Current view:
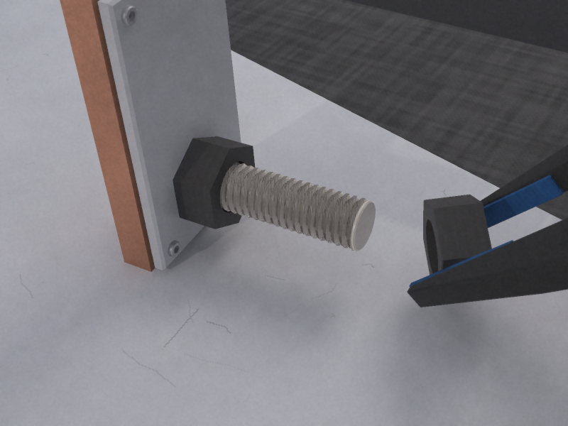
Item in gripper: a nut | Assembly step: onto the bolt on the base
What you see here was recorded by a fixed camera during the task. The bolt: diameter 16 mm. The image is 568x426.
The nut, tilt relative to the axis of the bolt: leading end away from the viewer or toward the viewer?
Toward
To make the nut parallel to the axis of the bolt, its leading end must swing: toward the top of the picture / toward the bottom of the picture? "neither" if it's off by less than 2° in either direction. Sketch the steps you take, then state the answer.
Leading end at (431, 248)
10 mm back along its center line: (467, 244)
If it were straight, that would be at (465, 258)
The difference has a component of 14.3 px toward the top of the picture
At about 3.57 px/mm, that's 14.3 / 3.57 = 4.0 mm
Its tail end leans asin(4.0 / 10) = 24° that way, so its leading end points toward the bottom of the picture
Answer: Up
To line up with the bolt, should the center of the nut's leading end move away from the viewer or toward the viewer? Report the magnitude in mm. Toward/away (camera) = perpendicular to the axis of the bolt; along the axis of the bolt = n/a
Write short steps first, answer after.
Leading end at (431, 248), bolt at (365, 226)
Gap along the axis ≈ 20.6 mm
Pushed straight on, it lands at (365, 228)
Its miss has a component of 0.7 px away from the viewer
Scale that way ≈ 1.07 px/mm
Offset = 0.7 / 1.07 = 0.7 mm
Answer: 0.7 mm toward
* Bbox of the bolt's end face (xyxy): [354, 202, 375, 250]
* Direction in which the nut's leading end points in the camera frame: [-0.99, 0.12, 0.01]
